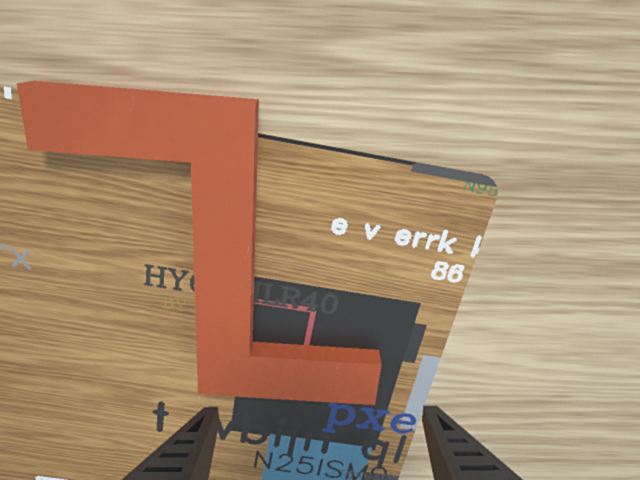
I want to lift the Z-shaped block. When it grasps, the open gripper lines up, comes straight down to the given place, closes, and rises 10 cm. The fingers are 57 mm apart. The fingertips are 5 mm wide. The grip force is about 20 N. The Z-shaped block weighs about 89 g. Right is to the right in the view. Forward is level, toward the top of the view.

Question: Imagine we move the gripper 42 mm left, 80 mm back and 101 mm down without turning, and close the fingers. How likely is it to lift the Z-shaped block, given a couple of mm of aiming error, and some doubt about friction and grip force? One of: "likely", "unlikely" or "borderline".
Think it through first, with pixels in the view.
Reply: Open fingertips: [191, 389] and [295, 388]
Their height above the table: 8 mm
Way in: a finger hits the Z-shaped block at [301, 391].
Answer: unlikely
